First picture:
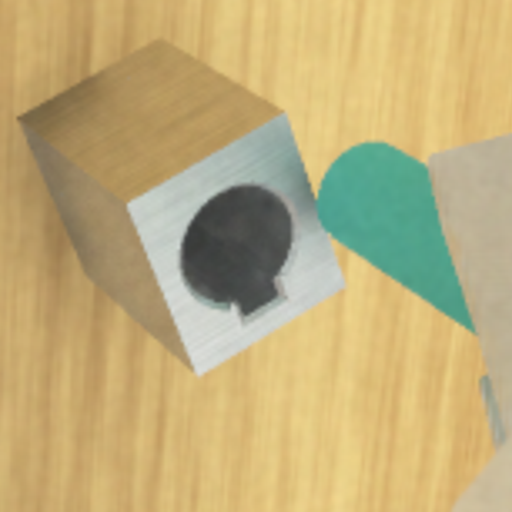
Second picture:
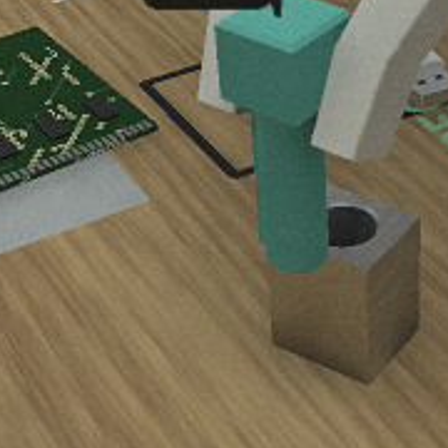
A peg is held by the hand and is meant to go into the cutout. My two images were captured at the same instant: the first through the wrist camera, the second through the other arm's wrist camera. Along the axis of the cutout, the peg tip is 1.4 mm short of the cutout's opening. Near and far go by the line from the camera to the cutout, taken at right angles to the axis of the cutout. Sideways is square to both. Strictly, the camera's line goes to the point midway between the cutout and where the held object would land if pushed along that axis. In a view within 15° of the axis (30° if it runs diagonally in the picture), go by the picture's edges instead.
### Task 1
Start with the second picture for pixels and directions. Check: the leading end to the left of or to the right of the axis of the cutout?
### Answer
Left

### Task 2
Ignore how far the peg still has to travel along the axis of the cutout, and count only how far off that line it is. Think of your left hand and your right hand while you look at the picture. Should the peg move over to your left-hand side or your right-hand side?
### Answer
It should move over to the right-hand side.

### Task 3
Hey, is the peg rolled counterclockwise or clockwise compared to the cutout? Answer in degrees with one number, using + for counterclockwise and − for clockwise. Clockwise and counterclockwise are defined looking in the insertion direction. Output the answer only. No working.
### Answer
-3

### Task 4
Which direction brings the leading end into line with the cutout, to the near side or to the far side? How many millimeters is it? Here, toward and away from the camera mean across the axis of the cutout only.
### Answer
Far side, 11.3 mm

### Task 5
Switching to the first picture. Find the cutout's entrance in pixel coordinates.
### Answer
x=240, y=247

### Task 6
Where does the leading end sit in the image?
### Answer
x=360, y=190

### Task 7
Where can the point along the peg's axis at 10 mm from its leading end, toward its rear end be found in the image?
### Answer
x=413, y=223

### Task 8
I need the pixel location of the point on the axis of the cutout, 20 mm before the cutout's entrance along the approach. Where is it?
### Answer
x=341, y=321

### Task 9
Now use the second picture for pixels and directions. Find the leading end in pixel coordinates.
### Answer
x=297, y=256

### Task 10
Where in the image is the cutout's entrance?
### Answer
x=343, y=223

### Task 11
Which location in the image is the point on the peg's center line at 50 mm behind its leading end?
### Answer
x=284, y=19

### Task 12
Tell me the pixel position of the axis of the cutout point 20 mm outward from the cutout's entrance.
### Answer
x=340, y=138

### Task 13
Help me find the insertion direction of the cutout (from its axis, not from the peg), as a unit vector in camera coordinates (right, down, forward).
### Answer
[0.00, 0.84, 0.54]

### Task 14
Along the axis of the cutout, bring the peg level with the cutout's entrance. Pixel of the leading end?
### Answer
x=297, y=262

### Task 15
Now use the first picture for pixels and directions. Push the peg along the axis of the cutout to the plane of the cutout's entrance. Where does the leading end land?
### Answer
x=353, y=186

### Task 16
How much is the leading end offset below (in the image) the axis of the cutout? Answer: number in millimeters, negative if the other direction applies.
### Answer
-12.1
